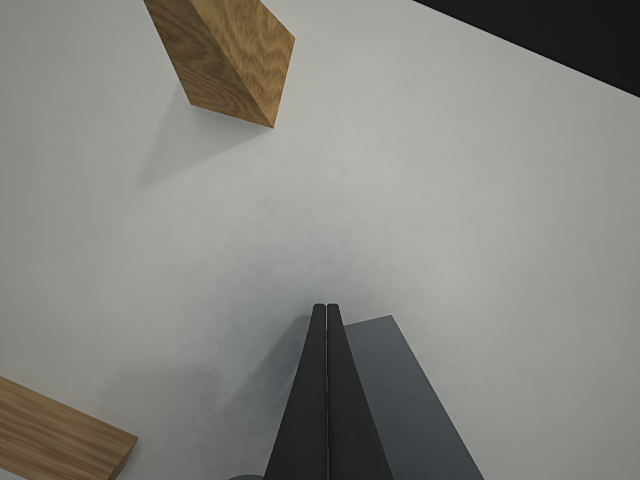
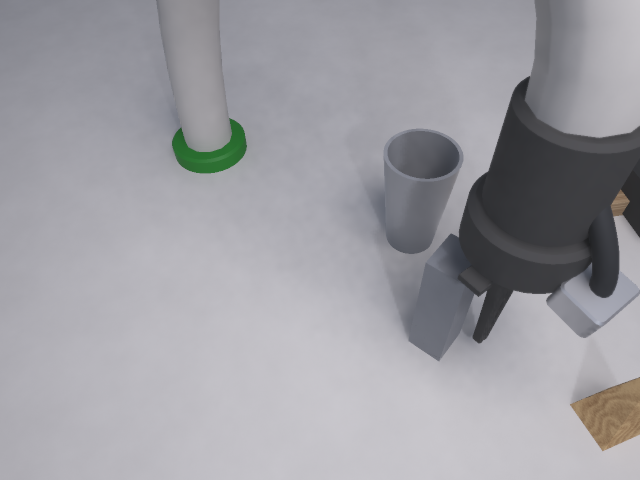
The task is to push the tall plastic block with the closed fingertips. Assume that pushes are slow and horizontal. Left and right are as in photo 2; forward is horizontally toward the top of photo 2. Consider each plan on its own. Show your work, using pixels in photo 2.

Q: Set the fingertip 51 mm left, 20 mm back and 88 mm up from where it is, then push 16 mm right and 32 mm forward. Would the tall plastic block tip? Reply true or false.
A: Center of mass: (444, 302)
Path: (439, 305) to (454, 268)
The push is 108 mm up, and the edge of the base is 19 mm past the center of mass.
Tipping takes table friction over about 0.2, and most tables have more.
Answer: true

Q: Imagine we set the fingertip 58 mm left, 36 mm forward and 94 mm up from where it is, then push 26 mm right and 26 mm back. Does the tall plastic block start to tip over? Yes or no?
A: Center of mass: (444, 302)
Path: (421, 239) to (460, 265)
The push is 114 mm up, and the edge of the base is 17 mm past the center of mass.
Tipping takes table friction over about 0.1, and most tables have more.
Answer: Yes
